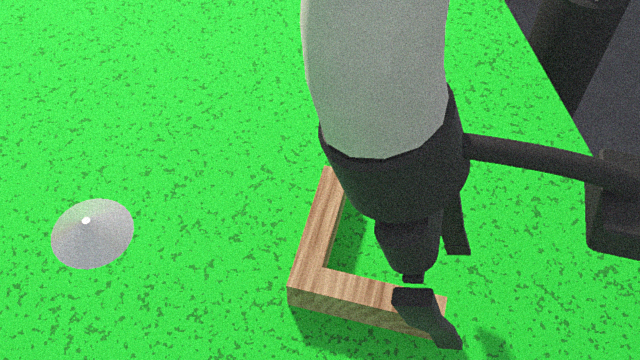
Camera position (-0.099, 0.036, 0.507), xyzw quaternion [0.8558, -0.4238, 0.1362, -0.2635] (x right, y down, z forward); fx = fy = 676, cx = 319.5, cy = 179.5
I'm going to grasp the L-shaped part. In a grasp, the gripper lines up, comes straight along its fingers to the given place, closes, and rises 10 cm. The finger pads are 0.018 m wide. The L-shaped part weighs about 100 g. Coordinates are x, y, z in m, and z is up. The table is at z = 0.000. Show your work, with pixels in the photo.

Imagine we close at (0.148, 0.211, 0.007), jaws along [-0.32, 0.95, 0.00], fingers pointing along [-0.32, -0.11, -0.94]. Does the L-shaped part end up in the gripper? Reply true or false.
Open fingertips: (287, 208) and (365, 230)
Their height above the table: 0.007 m
Way in: clear.
The fingers overlap it by 0.032 m from their tips.
Width at the pads: 0.023 m
Once gripped, the pads press on it head-on.
Weight: about 100 g
Center of mass: (345, 265)
The pads can hold that.
Answer: true
